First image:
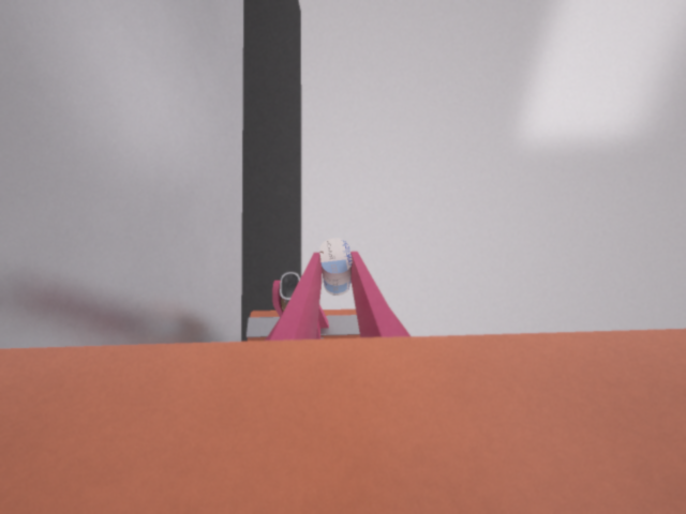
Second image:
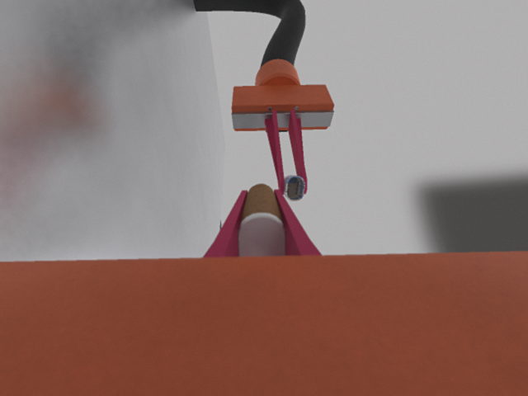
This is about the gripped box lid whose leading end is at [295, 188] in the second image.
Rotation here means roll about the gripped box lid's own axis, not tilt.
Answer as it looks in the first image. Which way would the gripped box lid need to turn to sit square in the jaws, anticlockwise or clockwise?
Clockwise
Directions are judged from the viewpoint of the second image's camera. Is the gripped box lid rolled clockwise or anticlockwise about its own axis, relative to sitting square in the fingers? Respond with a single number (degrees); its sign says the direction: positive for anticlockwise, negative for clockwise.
-6.3
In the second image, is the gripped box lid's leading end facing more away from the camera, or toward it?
Toward
